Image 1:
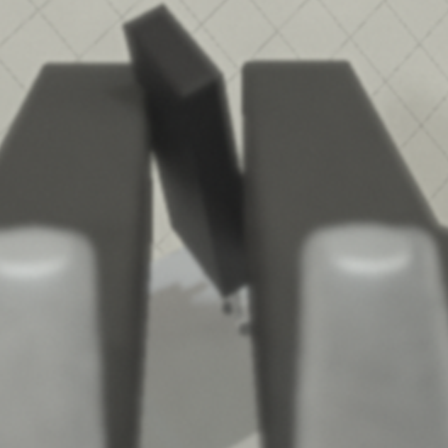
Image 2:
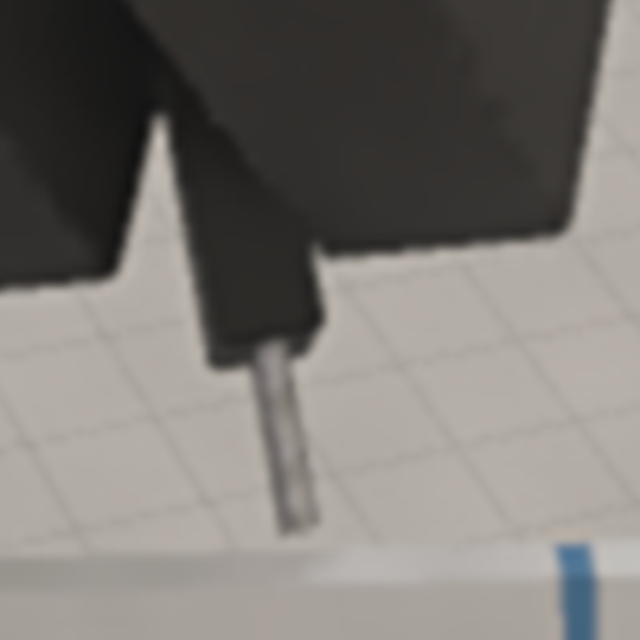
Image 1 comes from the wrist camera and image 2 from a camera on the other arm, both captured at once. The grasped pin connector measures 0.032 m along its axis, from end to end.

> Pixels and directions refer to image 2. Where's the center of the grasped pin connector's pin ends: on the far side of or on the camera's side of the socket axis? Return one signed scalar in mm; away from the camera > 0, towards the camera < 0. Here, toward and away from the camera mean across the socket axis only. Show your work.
Image 2: tip at (299, 532), socket at (315, 566)
Image 1: tip at (223, 293), socket at (245, 327)
Let g be the gap along the axis, d the offset away from image 2's camera, and s the offset to the right in image 2
s ≈ -0.5 mm
In image 2 it looks 1.1 mm out along the axis: 1.0 g - 0.06 d = 1.1
In image 1 it looks 2.7 mm out along the axis: 0.6 g + 0.7 d + 0.4 s = 2.7
Solving: g = 1.3 mm, d = 3.0 mm
So: +3.0

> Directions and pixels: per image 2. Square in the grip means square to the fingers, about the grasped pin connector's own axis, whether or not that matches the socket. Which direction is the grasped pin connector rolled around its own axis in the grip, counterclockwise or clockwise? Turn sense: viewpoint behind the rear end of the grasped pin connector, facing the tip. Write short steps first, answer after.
Across its tip, its midline runs from (285, 534) to (313, 529)
Square in the fingers, that would run from (287, 534) to (311, 529)
So it's rolled about 31° counterclockwise
So: Counterclockwise

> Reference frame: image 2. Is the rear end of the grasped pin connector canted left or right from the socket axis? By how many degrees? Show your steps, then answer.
Tip at (299, 532)
10 mm back along its center line: (243, 226)
If it were straight, that would be at (290, 222)
The difference has a component of 46.8 px left
At about 31.01 px/mm, that's 46.8 / 31.01 = 1.5 mm
Its rear end leans asin(1.5 / 10) = 9° that way, so its tip points right
So: Left, 9 degrees

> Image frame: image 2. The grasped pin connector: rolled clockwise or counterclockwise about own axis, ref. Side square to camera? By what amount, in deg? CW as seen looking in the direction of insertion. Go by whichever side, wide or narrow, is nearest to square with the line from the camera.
Counterclockwise, 4 degrees

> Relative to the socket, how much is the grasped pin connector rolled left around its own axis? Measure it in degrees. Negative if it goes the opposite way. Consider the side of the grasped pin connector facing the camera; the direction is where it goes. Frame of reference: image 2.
+2
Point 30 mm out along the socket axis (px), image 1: (251, 68)
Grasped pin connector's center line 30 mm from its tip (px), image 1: (174, 60)
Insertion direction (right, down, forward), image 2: [0.03, 0.99, -0.12]
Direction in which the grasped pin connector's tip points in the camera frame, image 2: [0.18, 0.98, -0.09]
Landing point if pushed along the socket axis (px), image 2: (300, 572)
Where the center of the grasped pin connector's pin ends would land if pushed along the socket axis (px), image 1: (223, 303)

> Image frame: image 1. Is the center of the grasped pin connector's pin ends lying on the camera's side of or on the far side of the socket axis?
Far side

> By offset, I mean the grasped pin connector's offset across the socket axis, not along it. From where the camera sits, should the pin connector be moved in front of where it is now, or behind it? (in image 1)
in front
